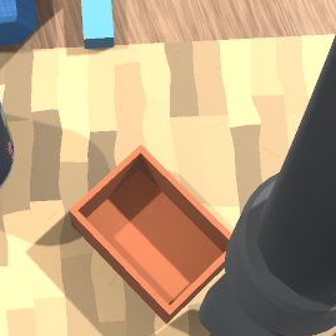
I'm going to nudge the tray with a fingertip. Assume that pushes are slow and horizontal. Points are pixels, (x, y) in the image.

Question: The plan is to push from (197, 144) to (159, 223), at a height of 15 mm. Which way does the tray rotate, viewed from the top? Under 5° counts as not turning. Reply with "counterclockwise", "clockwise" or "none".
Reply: none
